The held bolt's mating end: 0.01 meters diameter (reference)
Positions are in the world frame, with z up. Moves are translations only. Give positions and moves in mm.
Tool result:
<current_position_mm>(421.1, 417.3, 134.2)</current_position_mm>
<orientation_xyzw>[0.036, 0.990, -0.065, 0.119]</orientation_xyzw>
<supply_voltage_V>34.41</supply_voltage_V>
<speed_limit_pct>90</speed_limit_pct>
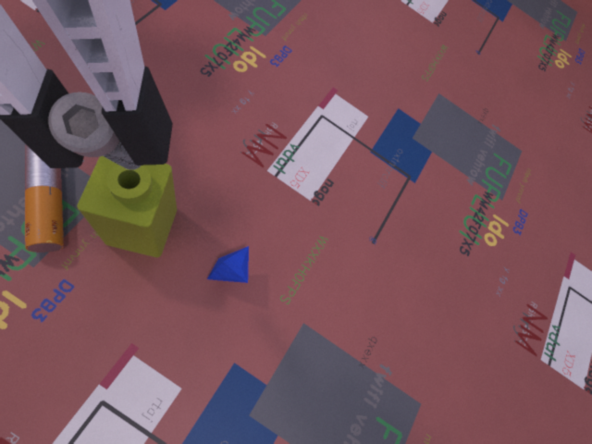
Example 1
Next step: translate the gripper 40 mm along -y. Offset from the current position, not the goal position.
(0.0, -40.0, 0.0)
